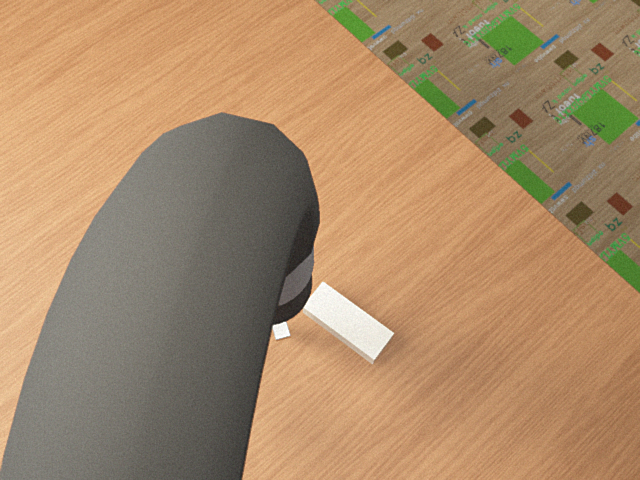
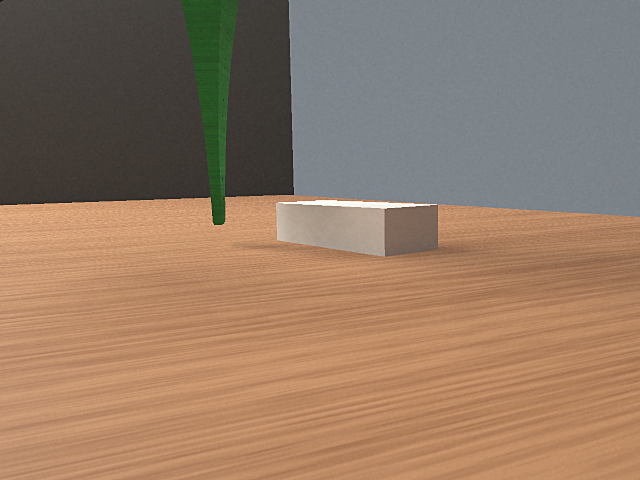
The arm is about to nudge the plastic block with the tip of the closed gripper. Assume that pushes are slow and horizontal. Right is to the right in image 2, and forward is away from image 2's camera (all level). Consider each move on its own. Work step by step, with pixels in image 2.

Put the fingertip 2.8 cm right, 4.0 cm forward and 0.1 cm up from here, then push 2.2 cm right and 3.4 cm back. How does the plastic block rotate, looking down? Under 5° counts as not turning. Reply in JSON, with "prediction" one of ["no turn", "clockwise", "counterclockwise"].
Center of mass: (349, 224)
Path: (282, 215) to (321, 218)
The line of the push goes through the center of mass.
That leaves almost no lever to turn it.
Answer: {"prediction": "no turn"}

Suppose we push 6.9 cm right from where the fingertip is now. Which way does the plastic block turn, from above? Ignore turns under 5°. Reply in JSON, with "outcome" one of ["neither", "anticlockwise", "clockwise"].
Center of mass: (349, 224)
Path: (219, 224) to (359, 221)
Looking along the push, its line passes 1.4 cm left of the center of mass.
Pushing on the left turns it clockwise.
Answer: {"outcome": "clockwise"}

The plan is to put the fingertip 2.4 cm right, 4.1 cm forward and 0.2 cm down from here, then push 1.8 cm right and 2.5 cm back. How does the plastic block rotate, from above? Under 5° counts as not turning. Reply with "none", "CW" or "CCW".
Center of mass: (349, 224)
Path: (275, 220) to (307, 223)
Looking along the push, its line passes 0.1 cm left of the center of mass.
That leaves almost no lever to turn it.
Answer: none

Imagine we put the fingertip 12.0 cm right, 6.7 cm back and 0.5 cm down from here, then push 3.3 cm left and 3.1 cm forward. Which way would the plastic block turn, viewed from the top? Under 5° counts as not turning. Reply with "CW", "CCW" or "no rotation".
Center of mass: (349, 224)
Path: (508, 246) to (406, 238)
The line of the push goes through the center of mass.
That leaves almost no lever to turn it.
Answer: no rotation

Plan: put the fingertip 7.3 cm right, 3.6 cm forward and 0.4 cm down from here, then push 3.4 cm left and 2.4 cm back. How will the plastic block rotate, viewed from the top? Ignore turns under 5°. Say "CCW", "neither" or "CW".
Center of mass: (349, 224)
Path: (361, 223) to (299, 228)
Looking along the push, its line passes 3.5 cm right of the center of mass.
Pushing on the right turns it counterclockwise.
Answer: CCW

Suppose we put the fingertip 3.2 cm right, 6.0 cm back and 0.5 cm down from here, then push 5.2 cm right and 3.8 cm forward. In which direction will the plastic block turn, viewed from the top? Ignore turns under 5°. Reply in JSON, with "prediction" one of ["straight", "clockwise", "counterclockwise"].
Center of mass: (349, 224)
Path: (274, 250) to (396, 236)
Looking along the push, its line passes 1.9 cm right of the center of mass.
Pushing on the right turns it counterclockwise.
Answer: {"prediction": "counterclockwise"}

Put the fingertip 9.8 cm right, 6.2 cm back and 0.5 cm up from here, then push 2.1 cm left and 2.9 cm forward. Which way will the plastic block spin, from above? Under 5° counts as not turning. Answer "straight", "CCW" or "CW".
Center of mass: (349, 224)
Path: (446, 219) to (383, 215)
The line of the push goes through the center of mass.
That leaves almost no lever to turn it.
Answer: straight

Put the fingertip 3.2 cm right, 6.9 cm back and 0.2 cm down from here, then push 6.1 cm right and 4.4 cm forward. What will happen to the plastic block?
Center of mass: (349, 224)
Path: (272, 243) to (417, 228)
Looking along the push, its line passes 2.6 cm right of the center of mass.
Pushing on the right turns it counterclockwise.
Answer: It slides, and turns counterclockwise by about 40° (seen from above).
